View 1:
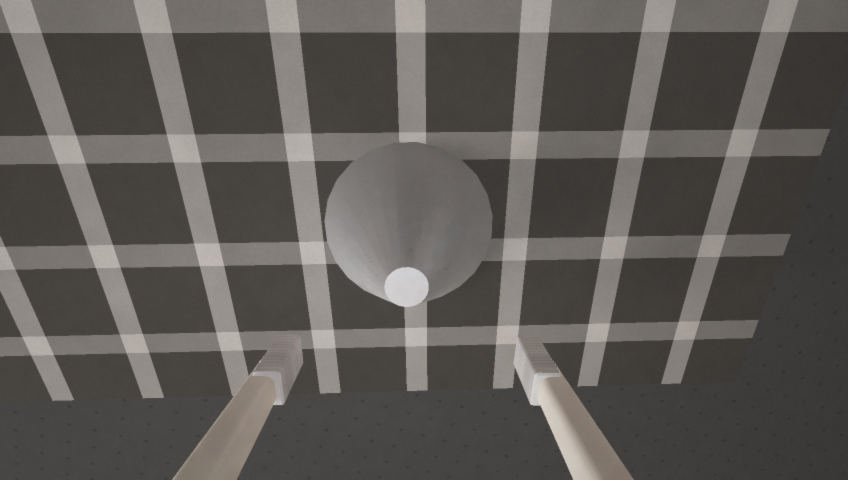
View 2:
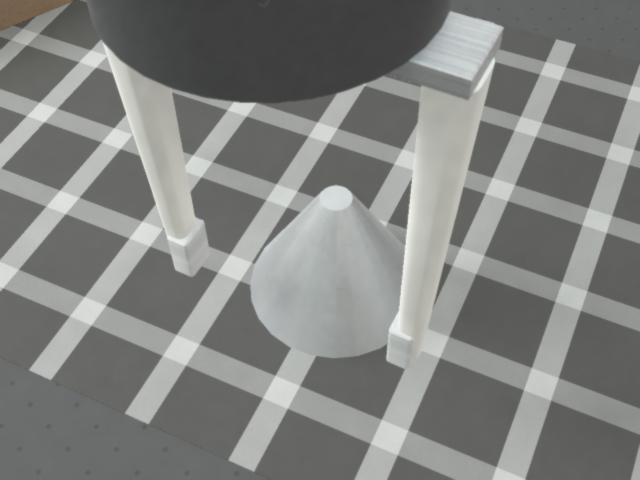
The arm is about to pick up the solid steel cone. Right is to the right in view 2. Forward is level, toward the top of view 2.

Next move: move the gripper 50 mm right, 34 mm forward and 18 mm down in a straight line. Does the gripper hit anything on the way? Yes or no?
Yes
